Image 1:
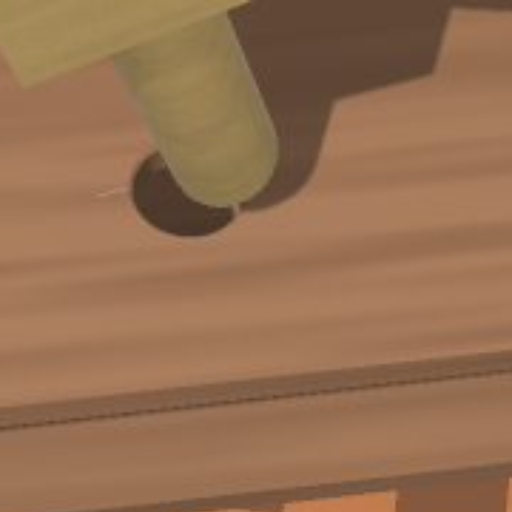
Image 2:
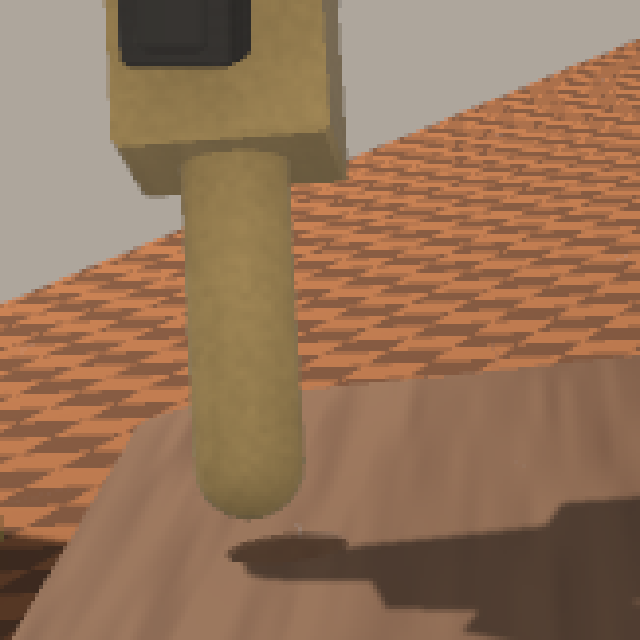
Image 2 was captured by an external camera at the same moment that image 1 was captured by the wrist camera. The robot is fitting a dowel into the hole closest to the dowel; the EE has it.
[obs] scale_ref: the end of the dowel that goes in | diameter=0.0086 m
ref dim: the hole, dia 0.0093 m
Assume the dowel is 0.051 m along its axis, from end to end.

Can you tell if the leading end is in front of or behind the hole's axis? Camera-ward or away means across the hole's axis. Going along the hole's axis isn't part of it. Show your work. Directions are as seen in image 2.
Image 2: leading end at [252, 518], hole at [289, 547]
Image 1: leading end at [236, 180], hole at [189, 187]
Let g be the gap along the axis, d the offset away from image 2's camera, and s the offset to the right in image 2
s ≈ -2.6 mm
In image 2 it looks 2.6 mm out along the axis: 0.97 g + 0.23 d = 2.6
In image 1 it looks 3.7 mm across the axis (right is positive): -0.92 d - 0.38 s = 3.7
Solving: g = 3.4 mm, d = -2.9 mm
Final answer: in front

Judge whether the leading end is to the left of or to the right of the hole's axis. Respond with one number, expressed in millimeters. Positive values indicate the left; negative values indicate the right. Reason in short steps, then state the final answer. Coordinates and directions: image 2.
Leading end at [252, 518], hole at [289, 547]
Gap along the axis ≈ 3.4 mm
Pushed straight in, it lands at [257, 560]
Its miss has a component of 33.1 px to the left
Scale that way ≈ 12.93 px/mm
Offset = 33.1 / 12.93 = 2.6 mm
Final answer: 2.6

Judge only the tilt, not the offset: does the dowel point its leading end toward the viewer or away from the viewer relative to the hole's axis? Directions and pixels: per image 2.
toward

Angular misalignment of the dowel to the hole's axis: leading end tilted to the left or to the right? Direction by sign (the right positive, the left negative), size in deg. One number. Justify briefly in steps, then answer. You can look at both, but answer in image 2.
Leading end at [252, 518]
30 mm back along its center line: [233, 149]
If it were straight, that would be at [209, 139]
The difference has a component of 21.9 px to the right
At about 12.93 px/mm, that's 21.9 / 12.93 = 1.7 mm
Its tail end leans asin(1.7 / 30) = 3° that way, so its leading end points to the left
Final answer: -3
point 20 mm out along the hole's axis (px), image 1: [216, 19]
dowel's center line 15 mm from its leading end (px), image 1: [184, 69]
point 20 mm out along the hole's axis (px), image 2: [261, 300]
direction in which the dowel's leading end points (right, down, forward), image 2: [0.10, 0.96, -0.26]
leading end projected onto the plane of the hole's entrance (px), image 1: [231, 205]
